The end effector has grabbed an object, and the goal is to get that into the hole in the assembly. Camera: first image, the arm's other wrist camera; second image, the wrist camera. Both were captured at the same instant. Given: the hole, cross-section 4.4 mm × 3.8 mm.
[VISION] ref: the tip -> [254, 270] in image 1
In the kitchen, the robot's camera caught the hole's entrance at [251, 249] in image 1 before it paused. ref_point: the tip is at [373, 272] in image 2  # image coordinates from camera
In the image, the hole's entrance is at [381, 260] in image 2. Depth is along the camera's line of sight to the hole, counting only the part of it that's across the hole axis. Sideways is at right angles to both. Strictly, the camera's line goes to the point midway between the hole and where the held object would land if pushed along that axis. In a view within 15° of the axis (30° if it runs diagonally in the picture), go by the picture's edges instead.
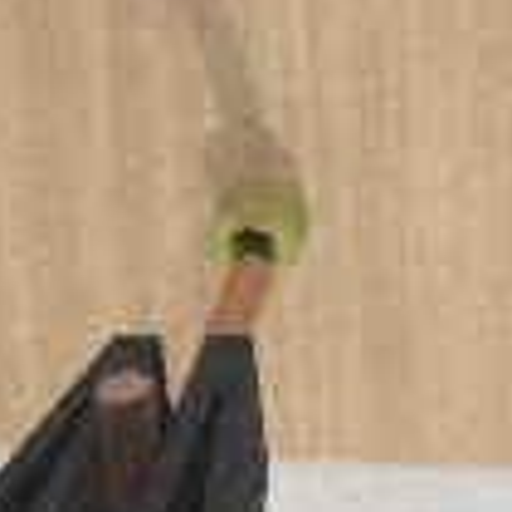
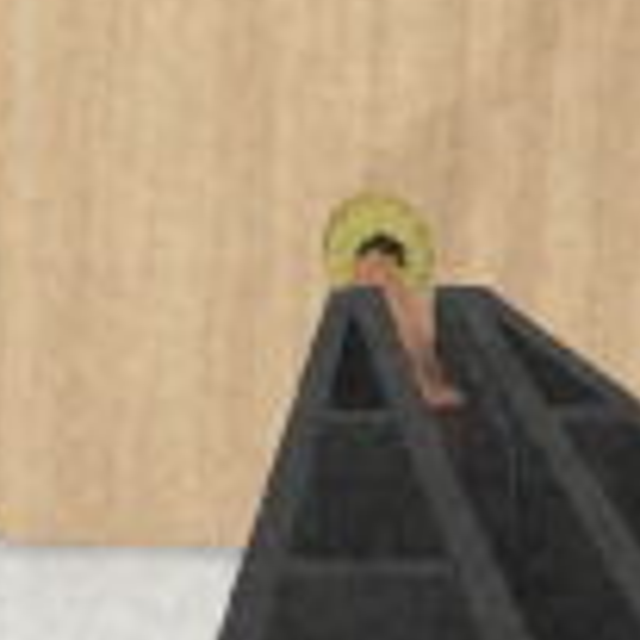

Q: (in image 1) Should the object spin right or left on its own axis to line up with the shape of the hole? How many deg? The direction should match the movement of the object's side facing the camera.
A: Unclear from this view: probably between 2° left and 28° right. A closer look or another angle would help.
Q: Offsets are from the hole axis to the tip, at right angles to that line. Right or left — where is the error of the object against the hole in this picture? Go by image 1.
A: Right
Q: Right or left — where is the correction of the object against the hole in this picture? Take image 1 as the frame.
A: Left
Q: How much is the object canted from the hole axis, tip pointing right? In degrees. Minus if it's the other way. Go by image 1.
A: 0
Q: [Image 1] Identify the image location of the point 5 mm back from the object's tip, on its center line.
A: [241, 302]
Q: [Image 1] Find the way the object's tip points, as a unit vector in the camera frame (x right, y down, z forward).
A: [0.01, -0.42, 0.91]
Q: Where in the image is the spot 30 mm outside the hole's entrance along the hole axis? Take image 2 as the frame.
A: [429, 384]
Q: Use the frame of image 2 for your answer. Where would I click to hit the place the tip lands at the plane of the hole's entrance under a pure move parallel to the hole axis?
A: [369, 260]
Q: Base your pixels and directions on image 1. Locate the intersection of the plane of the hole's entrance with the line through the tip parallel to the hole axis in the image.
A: [262, 249]
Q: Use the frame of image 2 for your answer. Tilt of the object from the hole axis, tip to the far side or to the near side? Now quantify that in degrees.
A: Unclear from this view: somewhere between 27° to the near side and 9° to the far side. I'd look again from closer, or from another side.
